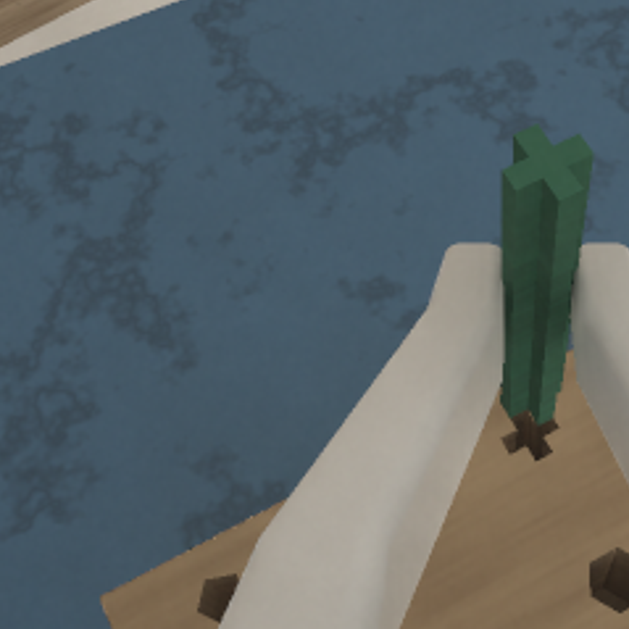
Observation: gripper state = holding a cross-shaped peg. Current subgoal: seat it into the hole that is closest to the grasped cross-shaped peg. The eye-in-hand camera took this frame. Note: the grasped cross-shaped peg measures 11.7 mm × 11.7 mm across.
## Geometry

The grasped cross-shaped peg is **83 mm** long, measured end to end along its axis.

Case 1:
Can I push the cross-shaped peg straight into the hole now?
Yes. It's lined up and straight, so slide it straight in.
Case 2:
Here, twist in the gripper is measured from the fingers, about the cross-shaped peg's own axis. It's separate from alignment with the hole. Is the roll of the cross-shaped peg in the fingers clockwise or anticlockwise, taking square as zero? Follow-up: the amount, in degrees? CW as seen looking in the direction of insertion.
29.5 degrees anticlockwise
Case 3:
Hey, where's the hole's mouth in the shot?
(530, 433)
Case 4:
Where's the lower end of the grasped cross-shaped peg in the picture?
(531, 397)
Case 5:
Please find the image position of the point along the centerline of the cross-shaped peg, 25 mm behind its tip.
(534, 345)
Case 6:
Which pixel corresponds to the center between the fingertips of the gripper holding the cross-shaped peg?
(537, 287)
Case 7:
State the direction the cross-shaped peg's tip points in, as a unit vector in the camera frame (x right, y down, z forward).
[0.01, 0.44, 0.90]
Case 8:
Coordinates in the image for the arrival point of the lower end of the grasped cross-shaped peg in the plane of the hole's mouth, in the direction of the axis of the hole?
(529, 433)
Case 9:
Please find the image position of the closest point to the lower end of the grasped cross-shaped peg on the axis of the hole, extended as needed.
(532, 397)
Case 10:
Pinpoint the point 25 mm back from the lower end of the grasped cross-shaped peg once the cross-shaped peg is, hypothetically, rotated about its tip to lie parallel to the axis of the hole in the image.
(533, 345)
